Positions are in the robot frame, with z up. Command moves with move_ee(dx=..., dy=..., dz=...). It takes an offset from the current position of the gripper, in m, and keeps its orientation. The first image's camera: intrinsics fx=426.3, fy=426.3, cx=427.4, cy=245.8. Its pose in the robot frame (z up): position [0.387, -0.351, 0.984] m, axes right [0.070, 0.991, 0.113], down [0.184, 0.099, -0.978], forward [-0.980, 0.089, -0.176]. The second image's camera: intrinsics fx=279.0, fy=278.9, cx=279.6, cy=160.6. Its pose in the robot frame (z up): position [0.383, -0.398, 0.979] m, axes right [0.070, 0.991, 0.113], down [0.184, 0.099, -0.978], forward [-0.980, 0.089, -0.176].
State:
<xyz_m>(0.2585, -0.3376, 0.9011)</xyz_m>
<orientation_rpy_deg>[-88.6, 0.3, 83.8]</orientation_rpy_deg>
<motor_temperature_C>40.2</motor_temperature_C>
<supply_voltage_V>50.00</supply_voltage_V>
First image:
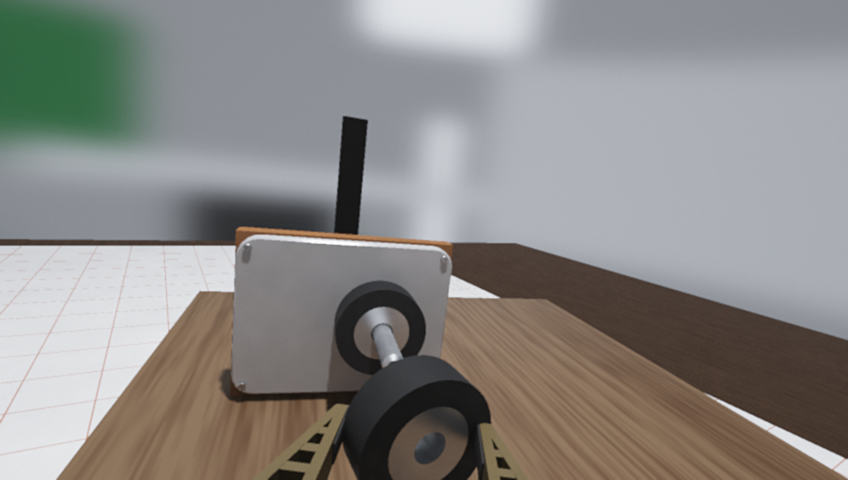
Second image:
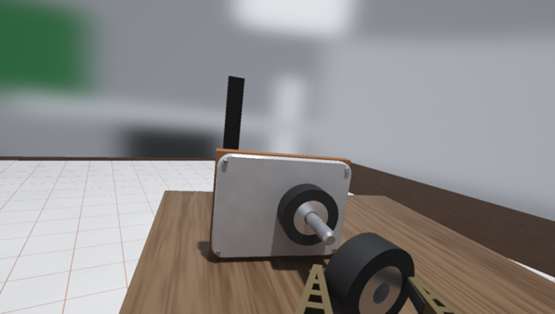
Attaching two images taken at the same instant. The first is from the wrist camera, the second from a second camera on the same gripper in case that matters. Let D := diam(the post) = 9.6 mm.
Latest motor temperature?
40.2 C
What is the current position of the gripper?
(0.2585, -0.3376, 0.9011)
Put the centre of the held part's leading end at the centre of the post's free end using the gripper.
move_ee(dx=-0.0356, dy=-0.0046, dz=0.0001)
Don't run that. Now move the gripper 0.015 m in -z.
move_ee(dx=0.0000, dy=0.0000, dz=-0.0150)
